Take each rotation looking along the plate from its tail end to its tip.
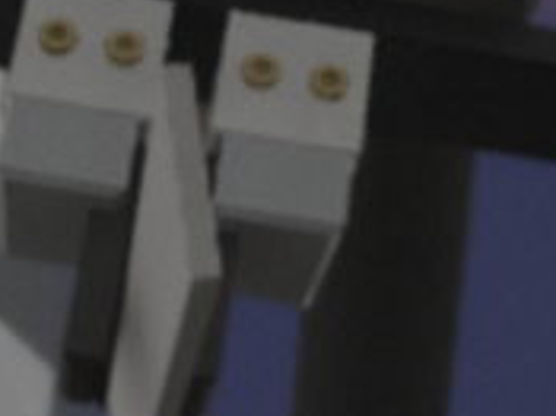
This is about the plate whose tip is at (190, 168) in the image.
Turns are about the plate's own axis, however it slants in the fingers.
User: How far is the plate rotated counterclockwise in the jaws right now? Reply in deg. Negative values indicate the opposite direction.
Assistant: -16.1

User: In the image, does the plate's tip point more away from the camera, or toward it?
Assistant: Toward
